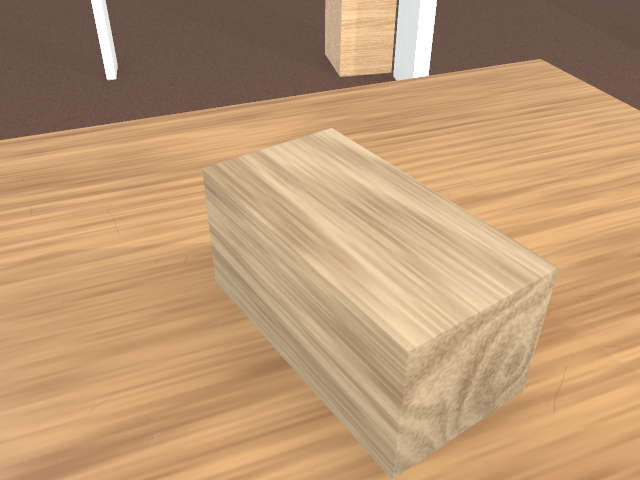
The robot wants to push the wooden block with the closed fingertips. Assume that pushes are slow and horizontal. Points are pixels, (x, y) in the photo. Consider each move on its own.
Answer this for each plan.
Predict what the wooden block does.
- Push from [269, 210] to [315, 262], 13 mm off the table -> It slides along with almost no turn.
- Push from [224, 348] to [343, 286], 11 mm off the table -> It slides, and turns clockwise by about 35° (seen from above).
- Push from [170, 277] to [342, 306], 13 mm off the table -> It slides, and turns clockwise by about 30° (seen from above).
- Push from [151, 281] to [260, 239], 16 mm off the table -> It slides, and turns clockwise by about 25° (seen from above).
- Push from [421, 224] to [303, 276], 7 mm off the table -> It slides, and turns counterclockwise by about 35° (seen from above).
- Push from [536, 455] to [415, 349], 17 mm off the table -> It slides along with almost no turn.
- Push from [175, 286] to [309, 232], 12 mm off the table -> It slides, and turns clockwise by about 40° (seen from above).
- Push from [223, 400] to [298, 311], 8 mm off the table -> It slides, and turns clockwise by about 25° (seen from above).
